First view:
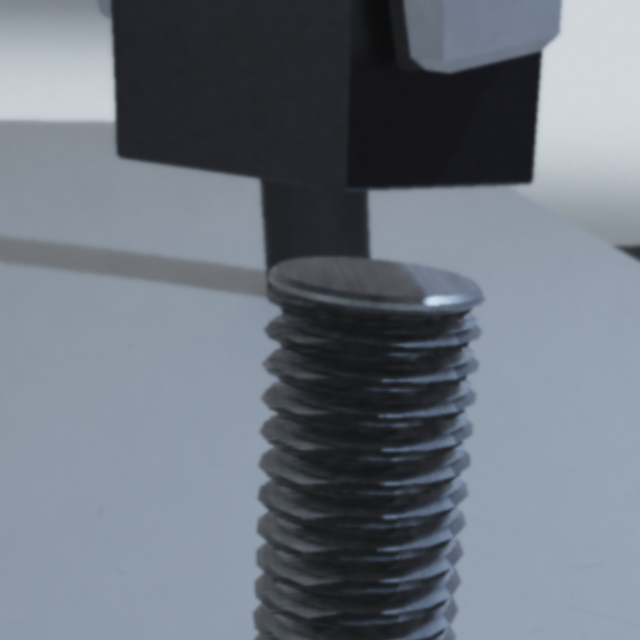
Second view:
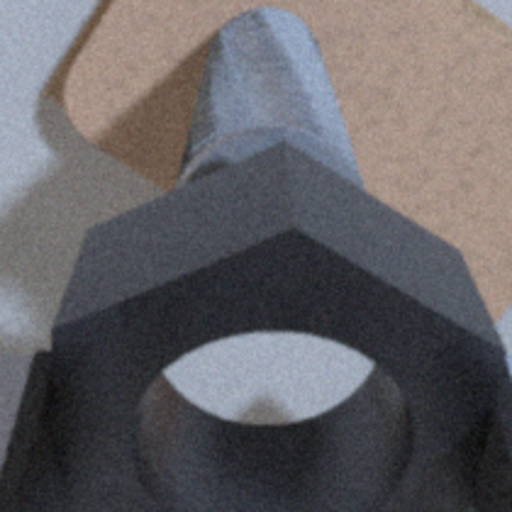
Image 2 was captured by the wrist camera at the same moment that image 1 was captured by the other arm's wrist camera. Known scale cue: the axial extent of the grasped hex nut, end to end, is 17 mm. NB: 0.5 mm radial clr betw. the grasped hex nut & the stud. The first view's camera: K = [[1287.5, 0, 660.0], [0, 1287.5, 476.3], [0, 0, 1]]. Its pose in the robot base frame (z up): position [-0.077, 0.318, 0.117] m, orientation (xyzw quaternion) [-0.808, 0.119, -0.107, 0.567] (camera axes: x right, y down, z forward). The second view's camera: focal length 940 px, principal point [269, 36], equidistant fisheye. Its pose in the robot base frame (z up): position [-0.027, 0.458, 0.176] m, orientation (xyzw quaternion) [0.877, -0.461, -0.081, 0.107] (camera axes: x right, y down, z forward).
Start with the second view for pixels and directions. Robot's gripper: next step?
Tilt the grasped hex nut's rear end 3 deg to the near side, pivoting on its leading end. Shift the grasped hex nut 6.4 mm to the near side. Then push it straight on.

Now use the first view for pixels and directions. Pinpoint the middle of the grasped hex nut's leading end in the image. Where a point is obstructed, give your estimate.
[326, 156]

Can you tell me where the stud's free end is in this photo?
[378, 275]

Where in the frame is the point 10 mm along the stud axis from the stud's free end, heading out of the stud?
[385, 165]

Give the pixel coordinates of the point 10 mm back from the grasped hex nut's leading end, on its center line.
[328, 33]

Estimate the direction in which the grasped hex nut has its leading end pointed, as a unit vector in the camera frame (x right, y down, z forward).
[-0.11, 0.93, 0.35]

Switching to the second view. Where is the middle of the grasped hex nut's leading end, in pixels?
[267, 332]

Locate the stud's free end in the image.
[269, 222]

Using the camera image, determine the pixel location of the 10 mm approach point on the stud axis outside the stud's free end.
[270, 265]

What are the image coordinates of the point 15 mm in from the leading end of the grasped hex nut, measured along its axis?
[271, 434]

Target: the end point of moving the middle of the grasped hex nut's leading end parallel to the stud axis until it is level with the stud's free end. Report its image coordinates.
[266, 281]

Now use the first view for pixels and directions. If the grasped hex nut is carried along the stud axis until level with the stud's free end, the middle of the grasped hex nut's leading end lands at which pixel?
[320, 278]

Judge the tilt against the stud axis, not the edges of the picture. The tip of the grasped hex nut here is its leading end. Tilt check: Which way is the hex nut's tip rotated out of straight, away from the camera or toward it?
The tip is rotated 2° away from the camera.

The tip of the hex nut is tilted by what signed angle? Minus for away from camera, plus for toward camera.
-2°

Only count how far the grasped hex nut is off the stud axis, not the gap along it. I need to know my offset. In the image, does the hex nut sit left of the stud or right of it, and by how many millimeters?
Left of it, 5.1 mm

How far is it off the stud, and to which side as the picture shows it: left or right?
5.1 mm to the left
